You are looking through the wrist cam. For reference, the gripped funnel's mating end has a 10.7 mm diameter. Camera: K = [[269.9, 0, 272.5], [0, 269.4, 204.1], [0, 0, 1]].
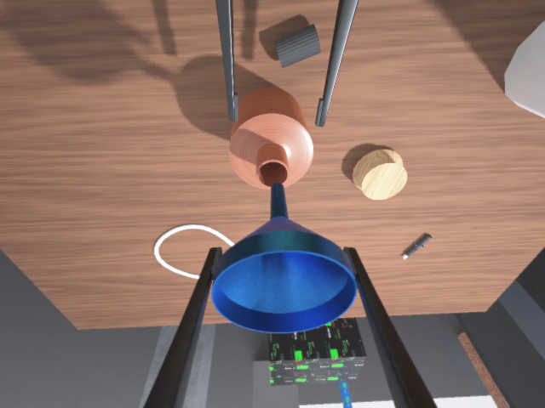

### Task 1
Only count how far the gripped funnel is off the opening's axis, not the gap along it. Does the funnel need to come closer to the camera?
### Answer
Yes.
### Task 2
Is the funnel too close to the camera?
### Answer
No.
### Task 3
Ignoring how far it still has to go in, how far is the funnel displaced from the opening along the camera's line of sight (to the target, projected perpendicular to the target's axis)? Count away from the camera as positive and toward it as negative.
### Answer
+1 mm
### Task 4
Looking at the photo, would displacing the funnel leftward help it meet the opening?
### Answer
Yes
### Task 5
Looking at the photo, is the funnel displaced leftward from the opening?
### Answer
No
